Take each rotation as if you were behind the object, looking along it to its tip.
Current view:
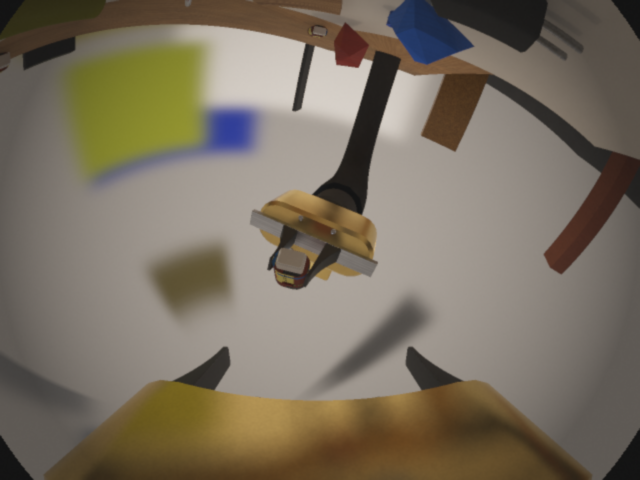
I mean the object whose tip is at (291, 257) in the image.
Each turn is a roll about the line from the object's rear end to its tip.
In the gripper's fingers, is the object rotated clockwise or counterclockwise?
clockwise
